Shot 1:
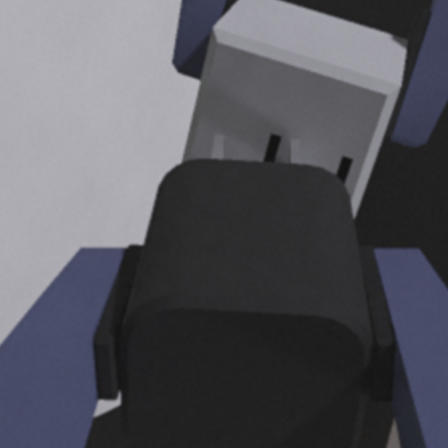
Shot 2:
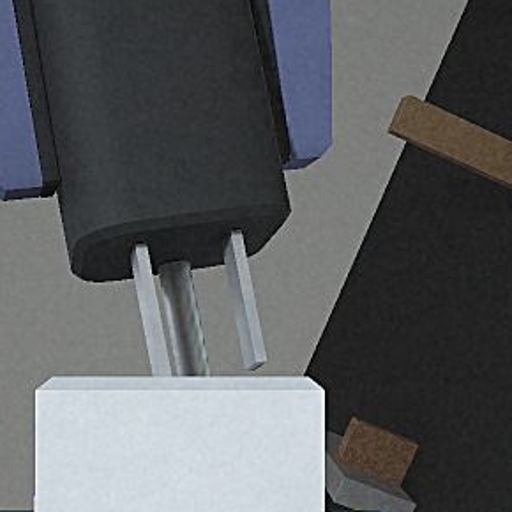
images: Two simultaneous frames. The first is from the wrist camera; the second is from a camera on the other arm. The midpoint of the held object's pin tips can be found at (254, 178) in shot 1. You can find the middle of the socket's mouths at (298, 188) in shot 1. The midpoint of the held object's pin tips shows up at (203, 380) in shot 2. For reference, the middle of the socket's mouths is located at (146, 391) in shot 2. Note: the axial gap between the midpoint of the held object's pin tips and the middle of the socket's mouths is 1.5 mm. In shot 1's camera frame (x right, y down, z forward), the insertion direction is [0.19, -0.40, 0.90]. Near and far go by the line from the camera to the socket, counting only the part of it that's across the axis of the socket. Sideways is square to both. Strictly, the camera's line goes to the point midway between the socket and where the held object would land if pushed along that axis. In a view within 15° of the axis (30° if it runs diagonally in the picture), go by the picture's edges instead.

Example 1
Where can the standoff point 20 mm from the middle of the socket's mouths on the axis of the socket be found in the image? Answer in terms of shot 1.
(278, 245)
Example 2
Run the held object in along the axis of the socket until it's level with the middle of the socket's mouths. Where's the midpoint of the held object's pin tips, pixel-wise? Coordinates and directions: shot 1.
(255, 175)
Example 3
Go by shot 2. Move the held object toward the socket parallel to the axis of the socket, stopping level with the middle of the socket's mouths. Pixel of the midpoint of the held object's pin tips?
(203, 391)
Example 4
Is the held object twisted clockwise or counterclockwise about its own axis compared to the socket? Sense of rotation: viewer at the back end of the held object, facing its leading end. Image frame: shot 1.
counterclockwise
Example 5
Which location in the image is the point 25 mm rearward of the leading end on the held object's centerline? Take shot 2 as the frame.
(169, 204)
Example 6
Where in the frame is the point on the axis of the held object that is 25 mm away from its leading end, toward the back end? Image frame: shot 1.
(250, 260)
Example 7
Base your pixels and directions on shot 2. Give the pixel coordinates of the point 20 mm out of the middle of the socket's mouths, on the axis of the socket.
(147, 247)
